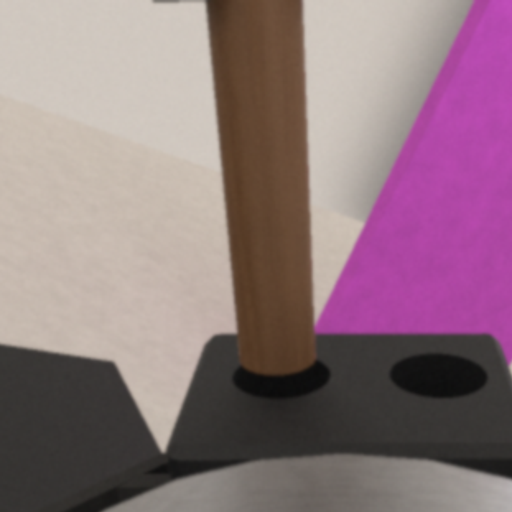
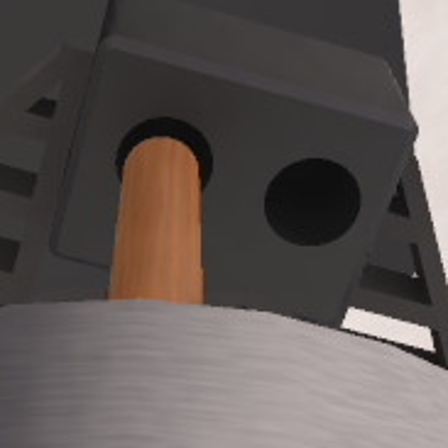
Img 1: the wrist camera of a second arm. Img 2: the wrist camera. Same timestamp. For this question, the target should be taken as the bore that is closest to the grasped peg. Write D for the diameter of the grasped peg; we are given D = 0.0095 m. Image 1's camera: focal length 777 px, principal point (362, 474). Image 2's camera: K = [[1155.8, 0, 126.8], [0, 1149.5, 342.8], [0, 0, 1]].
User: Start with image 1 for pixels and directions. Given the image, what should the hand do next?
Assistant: It's lined up and straight, so guide it straight in.
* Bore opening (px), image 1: (281, 375)
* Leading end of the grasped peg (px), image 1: (277, 357)
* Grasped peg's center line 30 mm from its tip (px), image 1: (260, 92)
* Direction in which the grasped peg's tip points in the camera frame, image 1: [0.00, 0.83, 0.56]
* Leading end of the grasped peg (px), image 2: (161, 172)
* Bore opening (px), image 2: (164, 163)
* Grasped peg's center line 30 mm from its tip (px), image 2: (155, 282)
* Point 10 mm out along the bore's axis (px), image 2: (162, 194)
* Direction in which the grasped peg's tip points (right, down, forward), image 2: [0.04, -0.51, 0.86]
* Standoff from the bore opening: 2.6 mm
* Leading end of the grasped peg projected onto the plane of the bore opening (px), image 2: (161, 164)
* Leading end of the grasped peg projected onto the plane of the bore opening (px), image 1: (279, 376)
